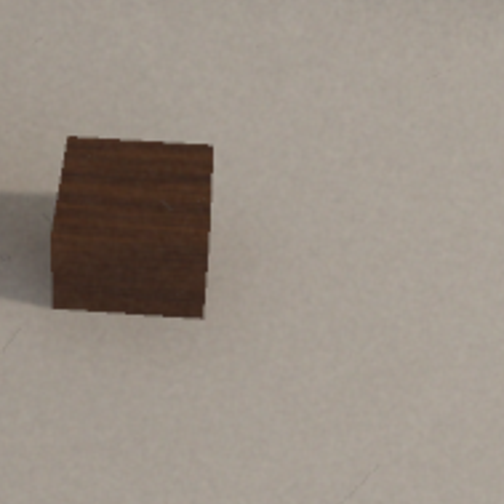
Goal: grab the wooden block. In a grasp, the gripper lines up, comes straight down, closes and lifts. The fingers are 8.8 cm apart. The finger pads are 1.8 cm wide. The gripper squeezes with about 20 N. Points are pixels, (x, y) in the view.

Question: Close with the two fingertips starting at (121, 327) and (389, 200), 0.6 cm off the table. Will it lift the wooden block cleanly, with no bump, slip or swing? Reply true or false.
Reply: false
